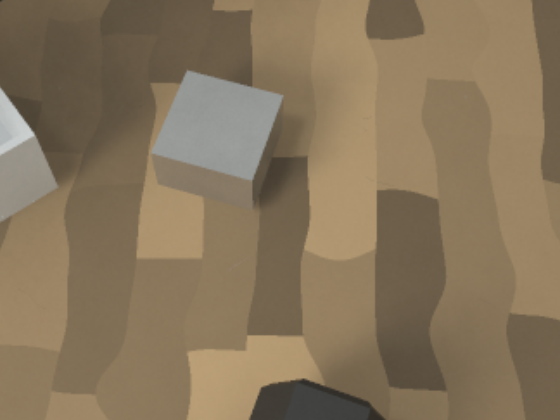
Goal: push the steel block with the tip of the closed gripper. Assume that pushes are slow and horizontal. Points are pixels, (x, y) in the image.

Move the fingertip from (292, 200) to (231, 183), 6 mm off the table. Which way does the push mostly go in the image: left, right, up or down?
left

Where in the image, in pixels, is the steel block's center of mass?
(219, 140)

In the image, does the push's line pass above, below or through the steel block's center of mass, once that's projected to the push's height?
Below it

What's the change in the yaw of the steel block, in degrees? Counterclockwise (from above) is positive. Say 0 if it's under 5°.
-31
